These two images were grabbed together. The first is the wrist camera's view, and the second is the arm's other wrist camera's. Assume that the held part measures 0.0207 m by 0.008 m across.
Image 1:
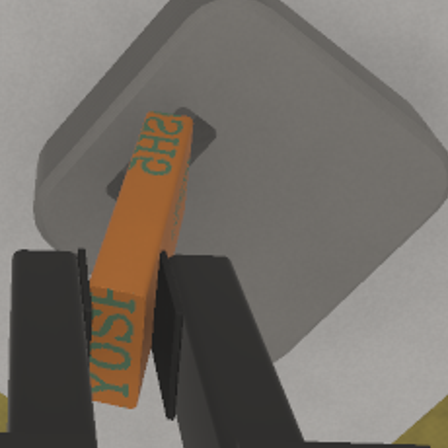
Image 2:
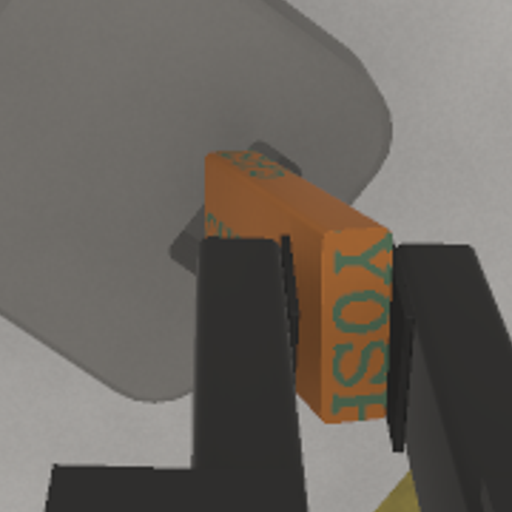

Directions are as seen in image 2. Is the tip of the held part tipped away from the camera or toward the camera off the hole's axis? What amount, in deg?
away, 6°
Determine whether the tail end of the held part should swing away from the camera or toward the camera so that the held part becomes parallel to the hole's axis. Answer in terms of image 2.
away
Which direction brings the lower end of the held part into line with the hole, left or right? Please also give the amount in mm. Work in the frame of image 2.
right, 0.8 mm
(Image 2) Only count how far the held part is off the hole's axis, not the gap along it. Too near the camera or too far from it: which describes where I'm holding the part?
Too far from it.
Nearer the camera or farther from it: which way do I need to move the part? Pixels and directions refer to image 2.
Nearer the camera.
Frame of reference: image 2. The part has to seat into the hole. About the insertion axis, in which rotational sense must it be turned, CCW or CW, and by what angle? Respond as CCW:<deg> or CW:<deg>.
CW:36
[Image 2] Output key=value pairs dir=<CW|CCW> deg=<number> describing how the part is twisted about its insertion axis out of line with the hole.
dir=CCW deg=36
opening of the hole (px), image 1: (160, 162)
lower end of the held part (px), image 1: (165, 164)
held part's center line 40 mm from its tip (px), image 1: (119, 322)
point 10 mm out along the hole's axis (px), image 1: (165, 189)
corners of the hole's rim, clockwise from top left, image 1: (181, 103), (220, 133), (140, 218), (102, 191)
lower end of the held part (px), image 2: (231, 224)
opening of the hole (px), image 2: (235, 213)
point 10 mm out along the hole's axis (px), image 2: (240, 241)
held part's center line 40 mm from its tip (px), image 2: (337, 310)
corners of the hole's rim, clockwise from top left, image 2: (257, 136), (306, 172), (213, 287), (164, 253)
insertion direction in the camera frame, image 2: [-0.05, -0.21, 0.98]
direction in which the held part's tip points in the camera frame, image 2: [-0.28, -0.06, 0.96]
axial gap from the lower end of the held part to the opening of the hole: 2.4 mm
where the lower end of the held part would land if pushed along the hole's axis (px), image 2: (230, 218)
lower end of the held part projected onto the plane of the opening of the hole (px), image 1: (164, 158)
